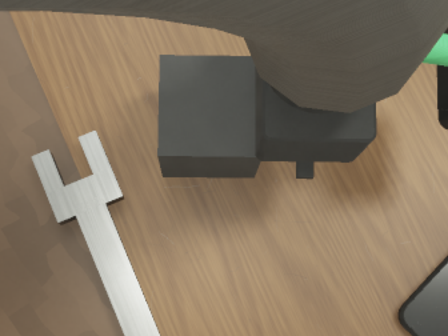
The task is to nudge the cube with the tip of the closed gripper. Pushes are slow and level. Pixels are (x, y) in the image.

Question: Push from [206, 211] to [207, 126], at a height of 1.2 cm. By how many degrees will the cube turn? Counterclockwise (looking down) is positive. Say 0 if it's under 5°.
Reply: 0
